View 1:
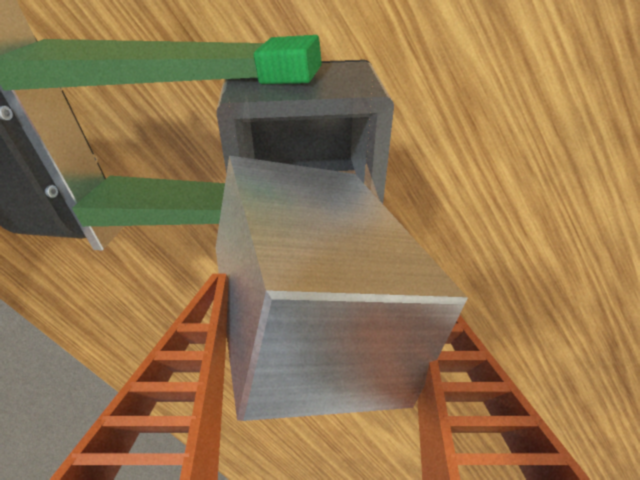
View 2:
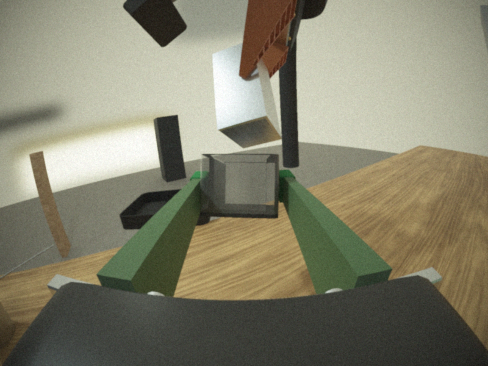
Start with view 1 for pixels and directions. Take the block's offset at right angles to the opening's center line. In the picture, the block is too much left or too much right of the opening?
Too much left
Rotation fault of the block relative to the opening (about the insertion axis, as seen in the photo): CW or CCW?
CW
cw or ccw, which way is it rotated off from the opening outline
cw
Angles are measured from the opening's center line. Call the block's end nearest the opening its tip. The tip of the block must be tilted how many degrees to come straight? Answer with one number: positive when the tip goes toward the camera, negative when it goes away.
+8°
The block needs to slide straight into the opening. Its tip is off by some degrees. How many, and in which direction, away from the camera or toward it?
8 degrees, away from the camera.
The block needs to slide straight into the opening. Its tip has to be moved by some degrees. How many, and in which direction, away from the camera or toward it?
8 degrees, toward the camera.
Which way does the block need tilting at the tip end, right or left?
Right
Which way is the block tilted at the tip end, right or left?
Left
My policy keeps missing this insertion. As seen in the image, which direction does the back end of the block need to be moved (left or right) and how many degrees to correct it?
Left, 11 degrees
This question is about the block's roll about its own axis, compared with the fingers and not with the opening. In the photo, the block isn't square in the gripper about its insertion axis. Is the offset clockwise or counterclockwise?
Clockwise
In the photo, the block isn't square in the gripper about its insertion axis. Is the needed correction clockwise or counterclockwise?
Counterclockwise
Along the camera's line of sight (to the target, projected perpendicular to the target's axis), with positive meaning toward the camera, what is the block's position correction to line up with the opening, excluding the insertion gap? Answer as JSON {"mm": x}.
{"mm": 6.1}
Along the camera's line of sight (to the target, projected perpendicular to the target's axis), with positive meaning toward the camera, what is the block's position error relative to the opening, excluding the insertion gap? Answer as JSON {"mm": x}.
{"mm": -6.1}
